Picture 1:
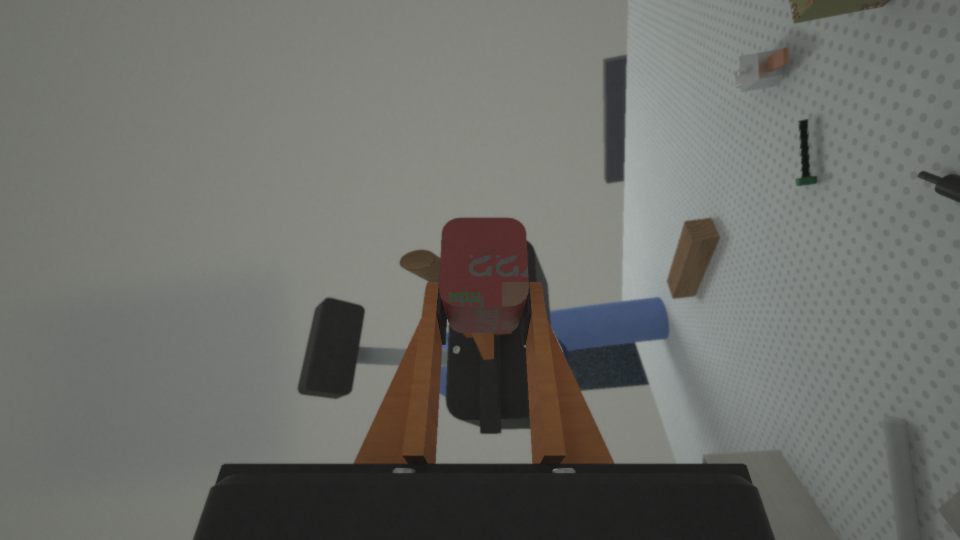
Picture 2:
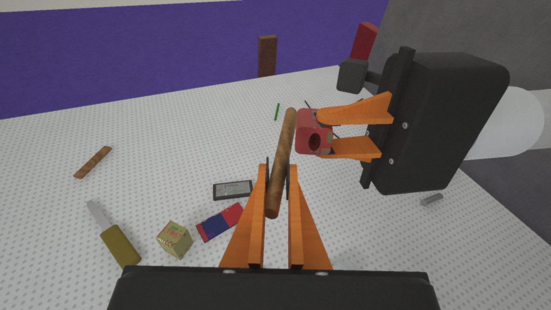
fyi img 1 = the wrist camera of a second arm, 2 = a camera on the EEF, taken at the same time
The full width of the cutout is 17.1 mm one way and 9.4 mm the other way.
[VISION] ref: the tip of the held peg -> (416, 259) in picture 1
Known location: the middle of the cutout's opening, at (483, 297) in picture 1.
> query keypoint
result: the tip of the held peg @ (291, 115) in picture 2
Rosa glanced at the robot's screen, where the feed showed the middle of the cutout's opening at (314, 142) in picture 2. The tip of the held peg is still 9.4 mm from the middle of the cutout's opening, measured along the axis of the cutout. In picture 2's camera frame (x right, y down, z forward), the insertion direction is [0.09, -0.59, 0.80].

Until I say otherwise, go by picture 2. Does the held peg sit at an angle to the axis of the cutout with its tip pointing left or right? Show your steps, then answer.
Tip at (291, 115)
50 mm back along its center line: (277, 178)
If it were straight, that would be at (287, 160)
The difference has a component of 11.8 px left
At about 1.82 px/mm, that's 11.8 / 1.82 = 6.5 mm
Its back end leans asin(6.5 / 50) = 7° that way, so its tip points right
So: Right
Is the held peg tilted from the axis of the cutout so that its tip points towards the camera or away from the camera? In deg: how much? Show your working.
If it were straight, the held peg would be seen about 28° from end-on
It's seen about 47° from end-on
Its back end leans 47 - 28 = 19° away from the camera, so its tip points towards the camera
So: 19° towards
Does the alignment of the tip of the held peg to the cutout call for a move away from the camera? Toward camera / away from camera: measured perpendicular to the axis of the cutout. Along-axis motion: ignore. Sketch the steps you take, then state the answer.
Picture 2: tip at (291, 115), cutout at (314, 142)
Picture 1: tip at (416, 259), cutout at (483, 297)
Let g be the gap along the axis, d the offset away from picture 2's camera, and s the offset to the right in picture 2
s ≈ -16.9 mm
In picture 2 it looks -19.6 mm out along the axis: 0.56 g + 0.82 d + 0.07 s = -19.6
In picture 1 it looks -27.4 mm across the axis (right is positive): 1.0 d - 0.08 s = -27.4
Solving: g = 9.2 mm, d = -28.8 mm
So: Yes
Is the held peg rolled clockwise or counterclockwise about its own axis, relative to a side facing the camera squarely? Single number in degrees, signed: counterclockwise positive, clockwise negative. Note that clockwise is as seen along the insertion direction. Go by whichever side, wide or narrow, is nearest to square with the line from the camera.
7
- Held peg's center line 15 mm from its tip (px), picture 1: (432, 269)
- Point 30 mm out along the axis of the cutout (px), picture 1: (483, 319)
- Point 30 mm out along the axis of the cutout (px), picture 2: (316, 166)
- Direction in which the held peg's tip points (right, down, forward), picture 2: [0.19, -0.81, 0.55]
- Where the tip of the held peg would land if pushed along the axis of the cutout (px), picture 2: (291, 109)
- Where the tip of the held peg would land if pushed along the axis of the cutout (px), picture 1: (413, 250)
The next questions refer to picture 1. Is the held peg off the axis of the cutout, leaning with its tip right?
No
